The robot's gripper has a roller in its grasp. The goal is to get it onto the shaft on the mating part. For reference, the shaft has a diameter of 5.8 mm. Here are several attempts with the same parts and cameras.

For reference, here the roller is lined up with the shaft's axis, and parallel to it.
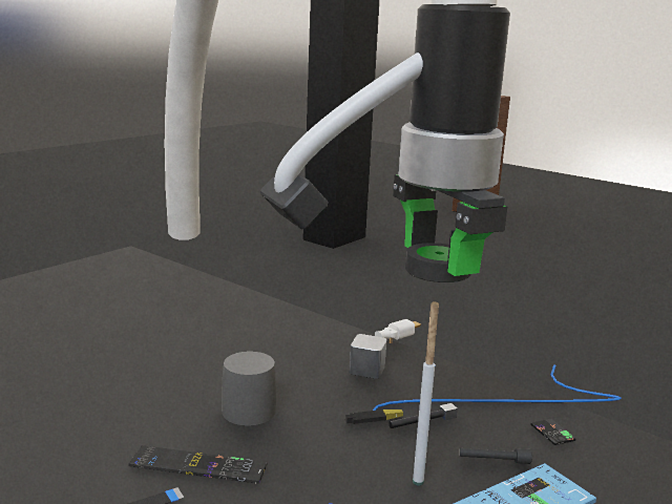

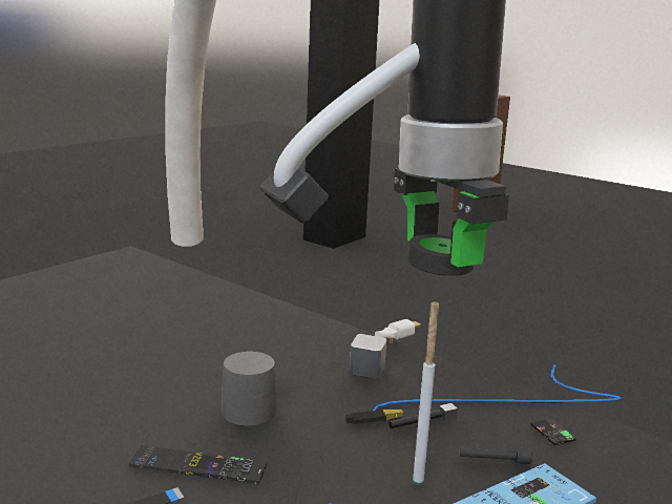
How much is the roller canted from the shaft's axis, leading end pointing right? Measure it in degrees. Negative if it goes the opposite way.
-3
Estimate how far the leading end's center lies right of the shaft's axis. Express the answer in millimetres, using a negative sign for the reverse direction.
0.9
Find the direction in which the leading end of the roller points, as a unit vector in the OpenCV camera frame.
[-0.10, 0.93, 0.34]

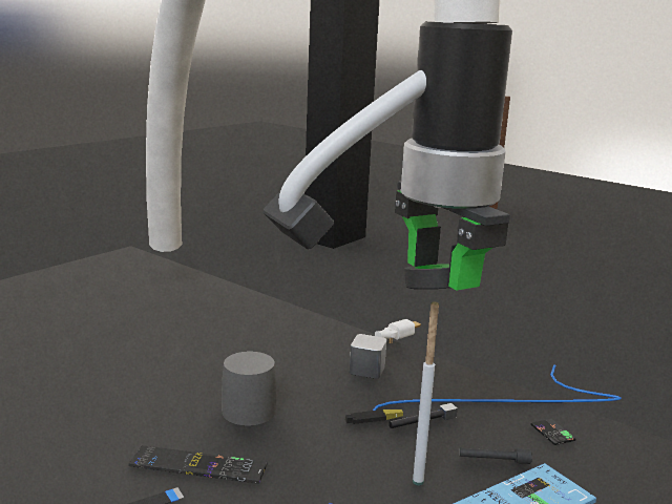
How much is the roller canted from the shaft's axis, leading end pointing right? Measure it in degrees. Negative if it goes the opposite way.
9
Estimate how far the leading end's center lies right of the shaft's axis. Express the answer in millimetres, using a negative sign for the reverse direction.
1.4
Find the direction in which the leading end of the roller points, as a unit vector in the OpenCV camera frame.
[0.07, 1.00, 0.06]

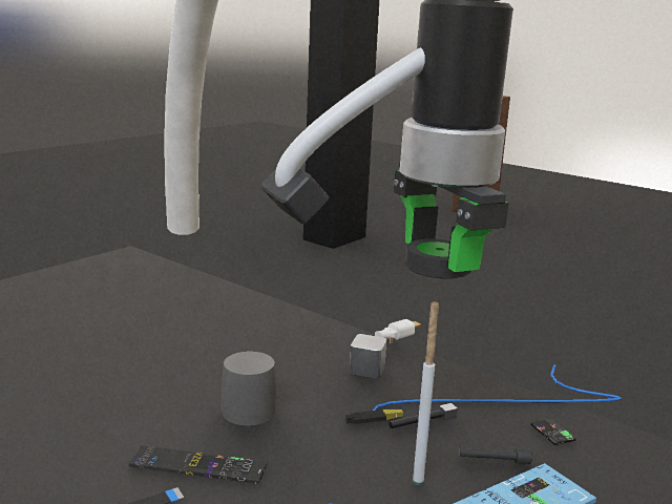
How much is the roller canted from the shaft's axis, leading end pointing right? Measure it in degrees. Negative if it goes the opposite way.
-1
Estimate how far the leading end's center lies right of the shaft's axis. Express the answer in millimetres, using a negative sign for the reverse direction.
-0.1
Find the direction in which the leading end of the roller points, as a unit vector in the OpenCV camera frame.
[-0.05, 0.95, 0.32]

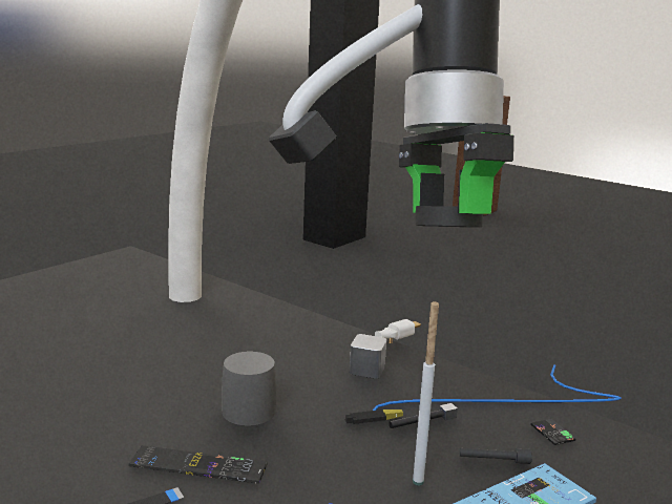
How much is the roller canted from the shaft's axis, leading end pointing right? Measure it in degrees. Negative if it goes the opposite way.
4
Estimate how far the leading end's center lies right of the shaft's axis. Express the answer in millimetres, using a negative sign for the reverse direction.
4.5
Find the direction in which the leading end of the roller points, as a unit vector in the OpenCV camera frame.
[-0.02, 1.00, 0.05]
